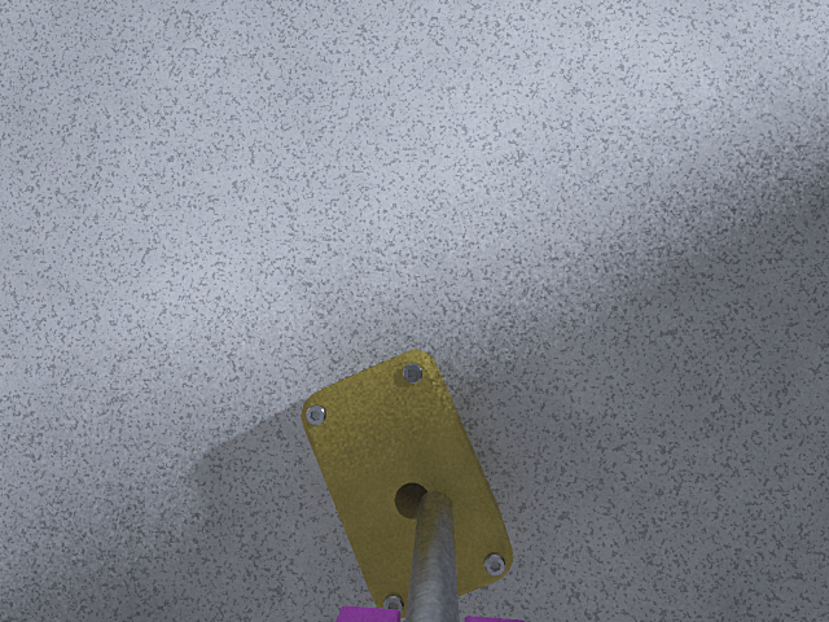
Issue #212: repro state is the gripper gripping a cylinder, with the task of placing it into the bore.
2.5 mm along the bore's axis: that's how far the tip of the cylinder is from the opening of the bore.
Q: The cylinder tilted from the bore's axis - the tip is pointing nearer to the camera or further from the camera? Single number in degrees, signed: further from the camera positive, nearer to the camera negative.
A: -5

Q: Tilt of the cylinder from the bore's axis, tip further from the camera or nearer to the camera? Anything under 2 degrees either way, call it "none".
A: Nearer

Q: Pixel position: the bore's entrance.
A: [412, 500]

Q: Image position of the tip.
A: [435, 508]

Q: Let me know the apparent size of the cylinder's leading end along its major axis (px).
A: 35 px

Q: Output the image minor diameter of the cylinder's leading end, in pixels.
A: 34 px

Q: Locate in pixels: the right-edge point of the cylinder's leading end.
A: [453, 510]

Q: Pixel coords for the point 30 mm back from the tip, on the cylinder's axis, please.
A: [432, 603]

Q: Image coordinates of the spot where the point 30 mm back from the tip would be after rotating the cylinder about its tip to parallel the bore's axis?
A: [432, 587]

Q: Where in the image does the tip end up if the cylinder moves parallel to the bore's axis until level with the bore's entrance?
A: [435, 503]
